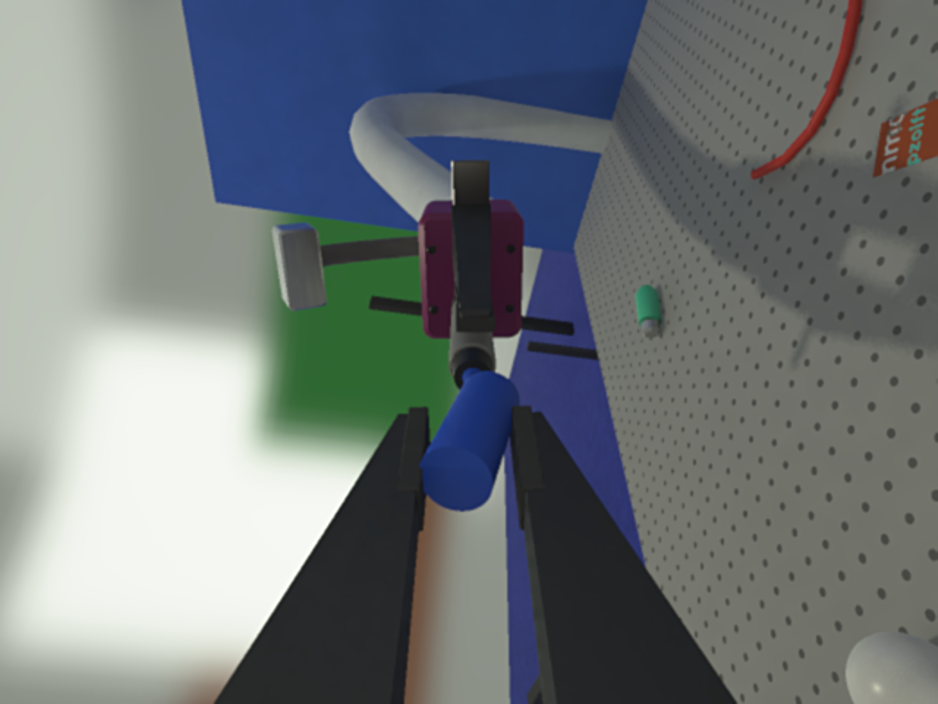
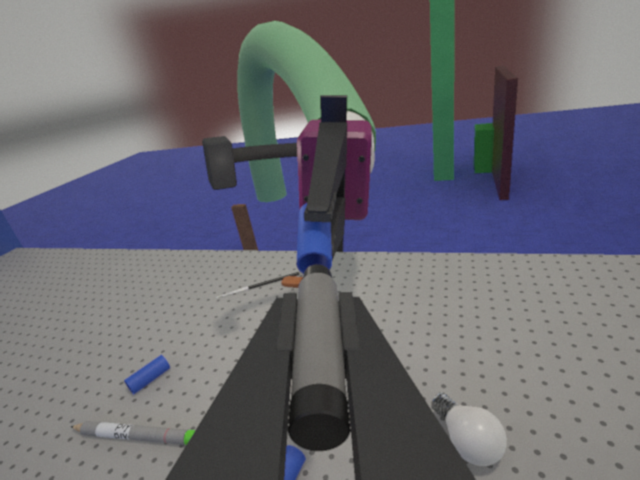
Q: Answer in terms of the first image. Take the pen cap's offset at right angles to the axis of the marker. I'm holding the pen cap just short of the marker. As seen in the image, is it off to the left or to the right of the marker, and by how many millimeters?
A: To the right, 5.1 mm

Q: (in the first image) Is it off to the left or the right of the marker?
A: right

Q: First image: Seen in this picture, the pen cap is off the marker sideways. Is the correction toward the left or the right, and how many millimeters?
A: Toward the left, 5.1 mm

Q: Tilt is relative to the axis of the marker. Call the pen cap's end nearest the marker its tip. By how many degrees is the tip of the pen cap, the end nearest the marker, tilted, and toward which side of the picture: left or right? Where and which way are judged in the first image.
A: 14° to the right

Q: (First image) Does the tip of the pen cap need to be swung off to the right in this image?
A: No.

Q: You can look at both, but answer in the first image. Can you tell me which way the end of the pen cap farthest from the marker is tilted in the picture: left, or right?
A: Left

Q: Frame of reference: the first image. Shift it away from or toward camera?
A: Away

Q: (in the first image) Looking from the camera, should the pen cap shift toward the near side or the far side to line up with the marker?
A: Far side

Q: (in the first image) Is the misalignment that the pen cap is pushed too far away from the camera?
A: No
